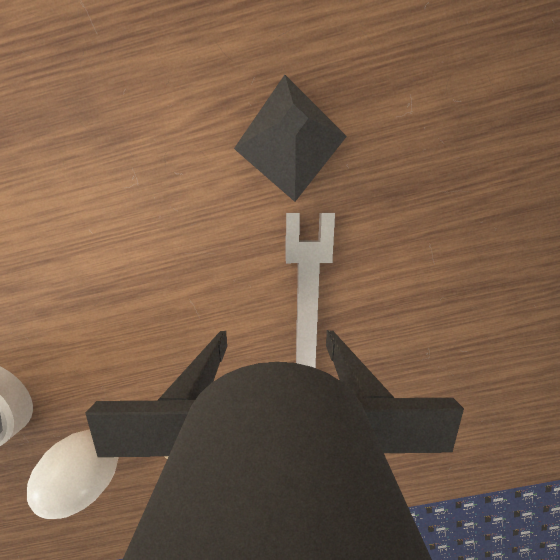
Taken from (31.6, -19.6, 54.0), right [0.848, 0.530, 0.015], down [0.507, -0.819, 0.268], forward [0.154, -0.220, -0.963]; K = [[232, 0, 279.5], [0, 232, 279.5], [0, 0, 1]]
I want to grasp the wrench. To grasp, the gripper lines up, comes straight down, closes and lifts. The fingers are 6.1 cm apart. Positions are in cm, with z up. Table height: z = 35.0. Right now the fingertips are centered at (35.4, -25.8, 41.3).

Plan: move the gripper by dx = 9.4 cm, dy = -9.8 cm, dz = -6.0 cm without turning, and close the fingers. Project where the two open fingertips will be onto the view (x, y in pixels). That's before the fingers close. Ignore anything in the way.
(274, 425) and (334, 424)

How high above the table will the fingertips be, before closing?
0.3 cm

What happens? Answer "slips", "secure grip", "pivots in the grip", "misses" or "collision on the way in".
misses
